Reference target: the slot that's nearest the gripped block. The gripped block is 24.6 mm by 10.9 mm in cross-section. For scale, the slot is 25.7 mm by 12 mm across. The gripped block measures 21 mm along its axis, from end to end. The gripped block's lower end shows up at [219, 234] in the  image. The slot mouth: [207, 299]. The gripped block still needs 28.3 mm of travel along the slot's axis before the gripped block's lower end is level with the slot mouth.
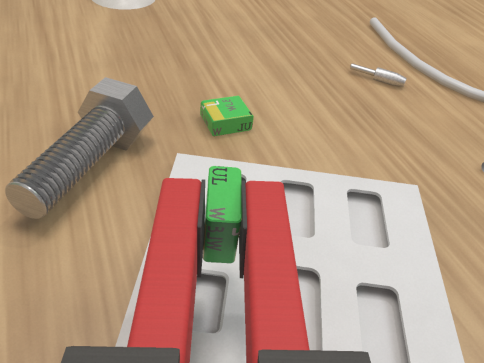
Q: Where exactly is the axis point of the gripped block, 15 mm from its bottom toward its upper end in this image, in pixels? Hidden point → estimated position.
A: [223, 205]
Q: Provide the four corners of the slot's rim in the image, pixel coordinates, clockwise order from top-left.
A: [197, 270], [227, 274], [218, 332], [185, 328]
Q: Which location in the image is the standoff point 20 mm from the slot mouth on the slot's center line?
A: [209, 266]
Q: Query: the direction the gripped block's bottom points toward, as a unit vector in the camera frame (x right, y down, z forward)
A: [-0.11, 0.71, 0.69]
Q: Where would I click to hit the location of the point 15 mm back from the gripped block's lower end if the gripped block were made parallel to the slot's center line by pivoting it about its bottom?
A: [222, 203]
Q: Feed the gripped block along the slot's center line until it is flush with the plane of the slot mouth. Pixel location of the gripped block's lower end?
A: [215, 283]
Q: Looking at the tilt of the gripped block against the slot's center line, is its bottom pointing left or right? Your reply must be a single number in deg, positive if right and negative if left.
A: -1
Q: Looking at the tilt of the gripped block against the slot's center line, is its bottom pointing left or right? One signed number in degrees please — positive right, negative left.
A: -1
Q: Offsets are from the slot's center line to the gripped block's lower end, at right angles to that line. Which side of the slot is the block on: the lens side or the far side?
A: the far side
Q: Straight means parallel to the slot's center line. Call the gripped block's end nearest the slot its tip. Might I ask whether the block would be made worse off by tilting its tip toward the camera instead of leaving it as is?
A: No
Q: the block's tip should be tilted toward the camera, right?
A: yes
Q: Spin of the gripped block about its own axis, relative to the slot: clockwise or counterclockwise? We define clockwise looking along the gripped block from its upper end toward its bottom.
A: counterclockwise
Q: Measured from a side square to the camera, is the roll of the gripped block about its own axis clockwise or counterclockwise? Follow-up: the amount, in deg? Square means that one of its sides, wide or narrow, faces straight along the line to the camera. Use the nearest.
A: counterclockwise, 4°
